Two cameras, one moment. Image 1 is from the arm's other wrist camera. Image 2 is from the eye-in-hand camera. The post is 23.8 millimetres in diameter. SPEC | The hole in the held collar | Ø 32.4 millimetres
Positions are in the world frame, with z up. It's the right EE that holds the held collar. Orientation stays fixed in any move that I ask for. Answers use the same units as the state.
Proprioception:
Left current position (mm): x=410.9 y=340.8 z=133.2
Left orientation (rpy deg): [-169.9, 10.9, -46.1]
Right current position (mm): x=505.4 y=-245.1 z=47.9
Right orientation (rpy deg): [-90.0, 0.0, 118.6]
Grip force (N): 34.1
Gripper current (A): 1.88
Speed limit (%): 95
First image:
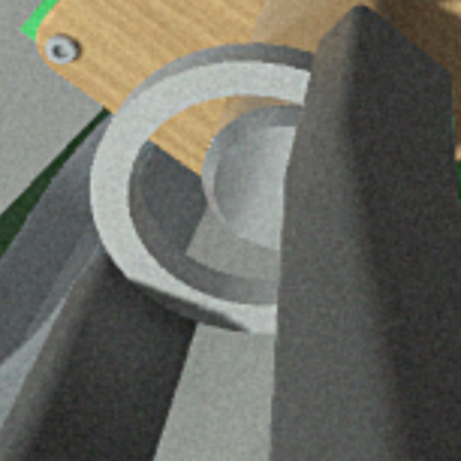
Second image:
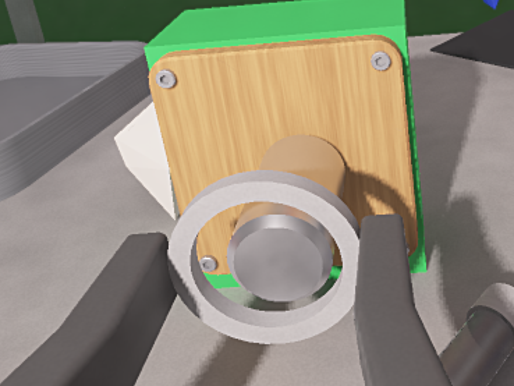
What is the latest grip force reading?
34.1 N
